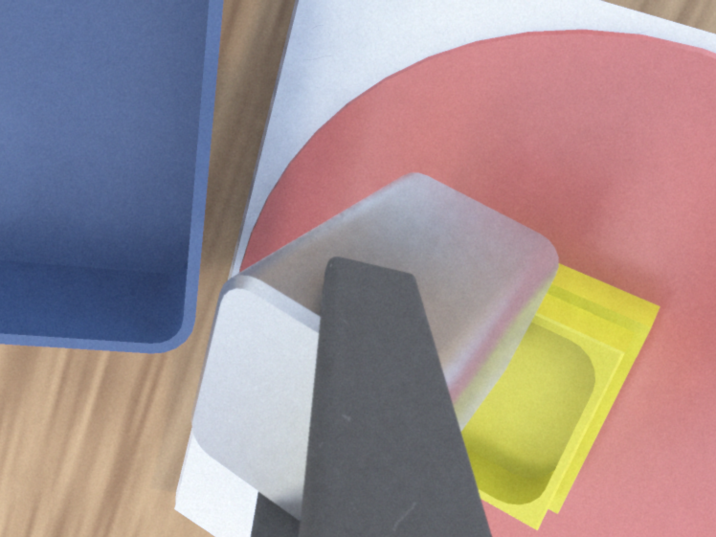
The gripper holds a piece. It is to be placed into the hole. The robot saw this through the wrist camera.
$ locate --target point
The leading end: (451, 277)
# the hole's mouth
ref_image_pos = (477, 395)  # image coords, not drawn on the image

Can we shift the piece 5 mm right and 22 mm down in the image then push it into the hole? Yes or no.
No. Swing the piece's back end 2° right and 9° up in the image, pivoting on its leading end. Twist it 5° counterclockwise, as seen from its back end. Then make that move, and push it straight in.
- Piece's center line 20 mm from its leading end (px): (400, 325)
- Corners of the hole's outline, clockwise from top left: (422, 271), (609, 357), (531, 518), (367, 427)
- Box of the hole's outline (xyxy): [367, 271, 609, 518]
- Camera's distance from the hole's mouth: 14.0 cm
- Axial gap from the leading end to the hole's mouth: 2 mm
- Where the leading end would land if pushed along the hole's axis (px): (456, 274)
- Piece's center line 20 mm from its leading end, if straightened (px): (405, 308)
